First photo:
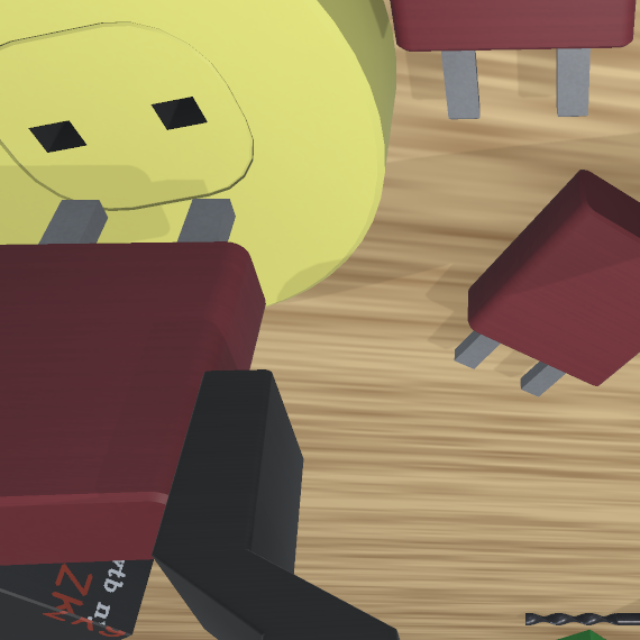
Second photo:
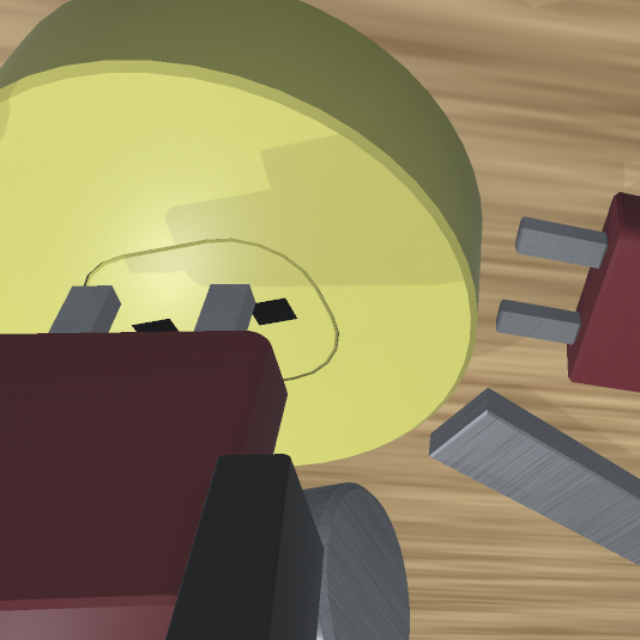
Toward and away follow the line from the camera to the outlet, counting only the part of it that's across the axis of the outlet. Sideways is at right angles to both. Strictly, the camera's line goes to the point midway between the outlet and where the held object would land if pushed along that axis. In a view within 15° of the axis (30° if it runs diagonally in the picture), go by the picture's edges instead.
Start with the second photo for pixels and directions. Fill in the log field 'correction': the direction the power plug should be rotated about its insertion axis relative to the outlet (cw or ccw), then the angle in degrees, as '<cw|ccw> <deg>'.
ccw 12

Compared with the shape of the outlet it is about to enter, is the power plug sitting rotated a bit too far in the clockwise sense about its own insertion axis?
Yes

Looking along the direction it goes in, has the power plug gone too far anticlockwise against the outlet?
No

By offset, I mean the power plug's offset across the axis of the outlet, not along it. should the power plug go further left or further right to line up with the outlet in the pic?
further right

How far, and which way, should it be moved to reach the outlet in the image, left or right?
8.7 mm right

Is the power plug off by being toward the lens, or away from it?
Toward the lens, 9.1 mm.
